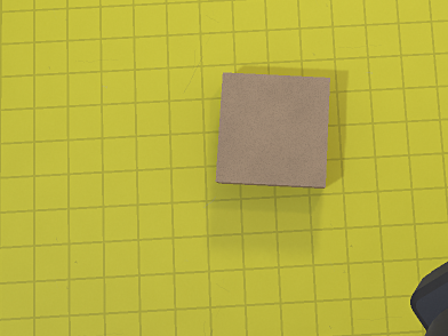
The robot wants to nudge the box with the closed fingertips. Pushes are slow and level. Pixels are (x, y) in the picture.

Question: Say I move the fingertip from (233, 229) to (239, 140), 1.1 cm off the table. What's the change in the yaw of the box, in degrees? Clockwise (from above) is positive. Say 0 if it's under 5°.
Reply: 27
